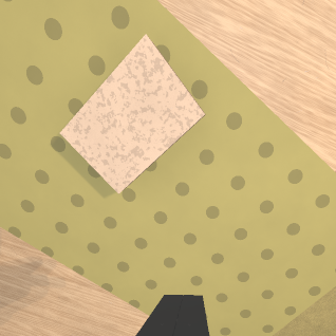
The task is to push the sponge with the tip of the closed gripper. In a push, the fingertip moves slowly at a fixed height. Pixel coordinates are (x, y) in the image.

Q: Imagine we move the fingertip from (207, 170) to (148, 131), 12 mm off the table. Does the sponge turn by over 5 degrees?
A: No.
